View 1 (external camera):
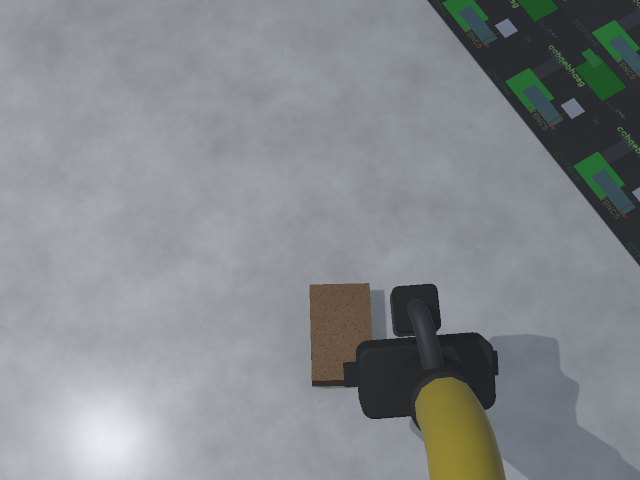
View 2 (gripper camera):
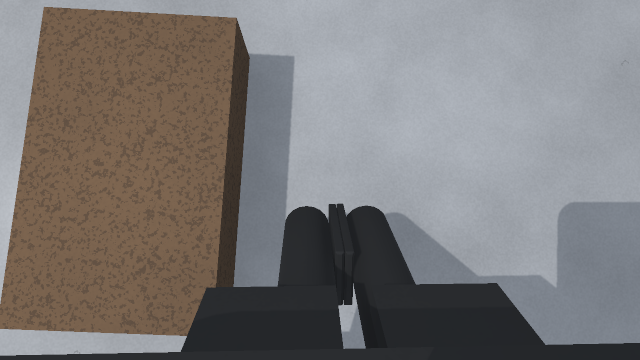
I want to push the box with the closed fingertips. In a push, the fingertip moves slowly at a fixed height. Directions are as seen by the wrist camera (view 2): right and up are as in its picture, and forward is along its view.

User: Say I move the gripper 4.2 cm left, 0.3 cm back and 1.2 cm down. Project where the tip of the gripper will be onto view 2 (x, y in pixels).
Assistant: [184, 269]

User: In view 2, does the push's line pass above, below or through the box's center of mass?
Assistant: Below it

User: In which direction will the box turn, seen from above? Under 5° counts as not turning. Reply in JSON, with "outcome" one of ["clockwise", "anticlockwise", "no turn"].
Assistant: {"outcome": "clockwise"}

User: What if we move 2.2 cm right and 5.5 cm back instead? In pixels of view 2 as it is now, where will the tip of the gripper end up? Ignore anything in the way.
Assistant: [500, 268]

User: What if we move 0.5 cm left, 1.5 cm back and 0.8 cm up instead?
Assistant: [318, 198]

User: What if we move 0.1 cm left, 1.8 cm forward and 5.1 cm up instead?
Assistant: [331, 64]

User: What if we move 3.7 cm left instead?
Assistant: [204, 225]
